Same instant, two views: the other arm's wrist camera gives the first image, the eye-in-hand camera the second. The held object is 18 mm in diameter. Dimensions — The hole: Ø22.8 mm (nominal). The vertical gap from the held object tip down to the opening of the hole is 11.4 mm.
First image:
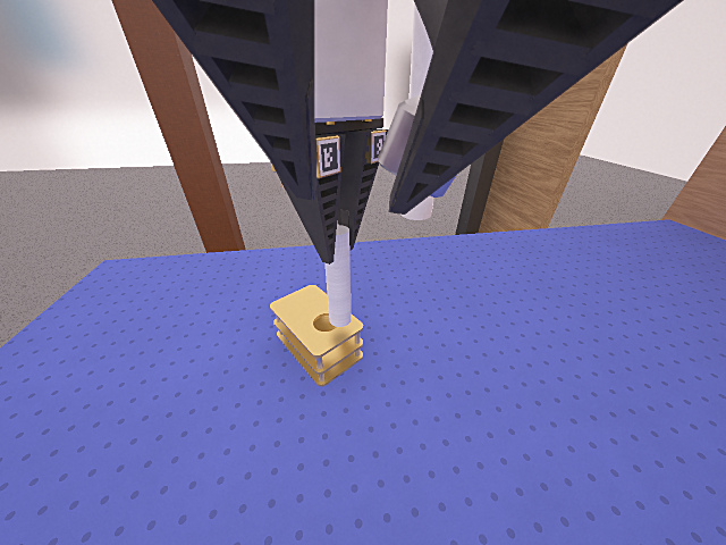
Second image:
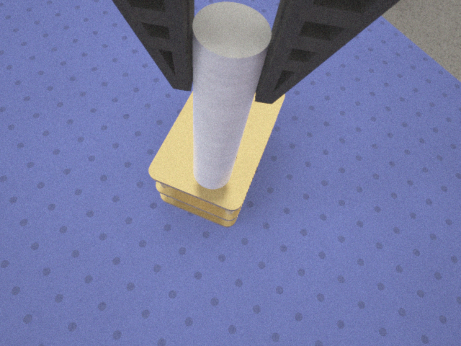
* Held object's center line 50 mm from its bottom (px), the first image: x=337, y=266
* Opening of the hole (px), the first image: x=326, y=322
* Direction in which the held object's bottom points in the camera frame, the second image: [-0.12, 0.41, 0.90]
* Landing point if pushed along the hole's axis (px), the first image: x=341, y=329
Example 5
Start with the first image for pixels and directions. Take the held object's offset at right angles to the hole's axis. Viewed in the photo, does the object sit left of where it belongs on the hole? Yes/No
No
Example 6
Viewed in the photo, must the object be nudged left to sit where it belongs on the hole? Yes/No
Yes
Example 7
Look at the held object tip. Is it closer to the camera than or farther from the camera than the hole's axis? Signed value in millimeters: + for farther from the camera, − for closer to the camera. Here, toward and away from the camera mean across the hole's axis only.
-10.3
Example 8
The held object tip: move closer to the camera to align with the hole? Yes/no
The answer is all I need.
No
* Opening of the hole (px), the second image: x=216, y=152
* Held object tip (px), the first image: x=340, y=319
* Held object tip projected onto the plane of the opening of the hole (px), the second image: x=212, y=180
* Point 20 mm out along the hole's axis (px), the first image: x=324, y=304
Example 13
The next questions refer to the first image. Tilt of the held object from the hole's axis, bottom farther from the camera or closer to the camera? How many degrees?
Closer, 3.1°
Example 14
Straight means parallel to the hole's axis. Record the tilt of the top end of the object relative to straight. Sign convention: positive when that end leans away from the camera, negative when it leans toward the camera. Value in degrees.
3.1°
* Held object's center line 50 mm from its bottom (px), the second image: x=221, y=105
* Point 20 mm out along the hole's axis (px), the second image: x=216, y=133
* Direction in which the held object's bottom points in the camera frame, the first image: [0.00, 0.85, 0.53]
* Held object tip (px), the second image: x=212, y=171
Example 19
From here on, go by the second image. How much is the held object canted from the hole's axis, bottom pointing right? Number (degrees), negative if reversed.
-2.7
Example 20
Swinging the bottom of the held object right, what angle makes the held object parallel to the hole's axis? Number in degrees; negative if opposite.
+2.7
